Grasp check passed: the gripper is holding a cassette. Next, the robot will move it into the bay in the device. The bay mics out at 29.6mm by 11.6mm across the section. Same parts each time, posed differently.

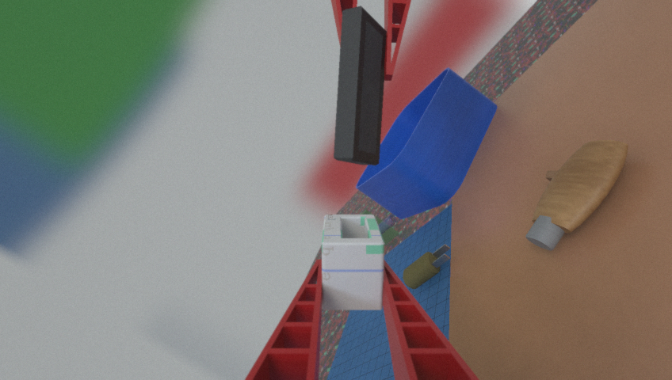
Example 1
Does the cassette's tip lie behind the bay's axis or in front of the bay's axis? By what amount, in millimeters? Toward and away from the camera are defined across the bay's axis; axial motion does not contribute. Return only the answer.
Behind, 10.3 mm
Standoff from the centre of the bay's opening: 28.0 mm

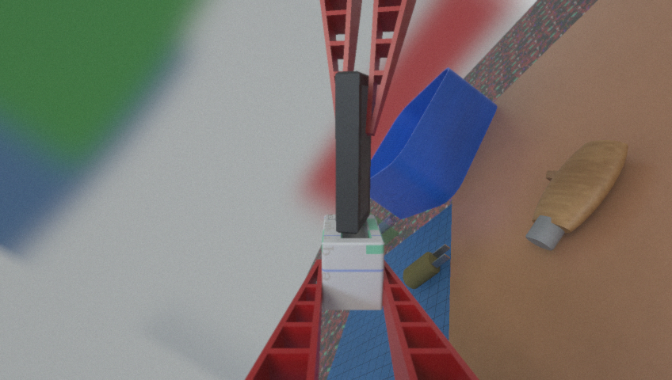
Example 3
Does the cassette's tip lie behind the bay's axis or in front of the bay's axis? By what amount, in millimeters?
Behind, 2.4 mm
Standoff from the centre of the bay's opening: 0.2 mm

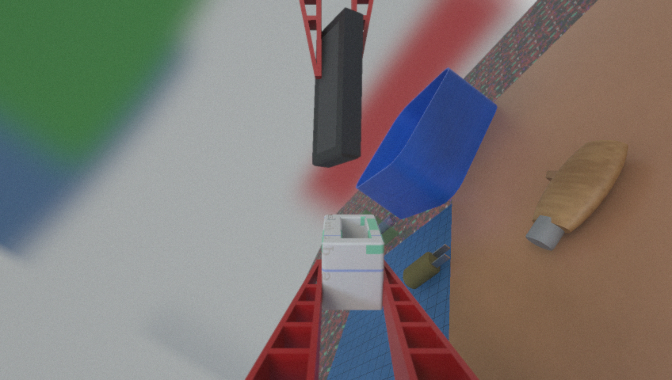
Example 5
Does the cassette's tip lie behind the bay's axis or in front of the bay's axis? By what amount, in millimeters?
Behind, 3.4 mm
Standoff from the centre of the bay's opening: 29.2 mm

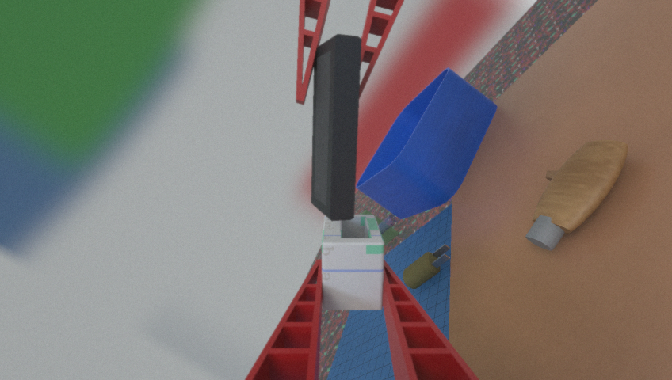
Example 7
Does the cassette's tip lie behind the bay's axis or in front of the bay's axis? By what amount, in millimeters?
In front, 14.2 mm
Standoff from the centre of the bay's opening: 10.9 mm
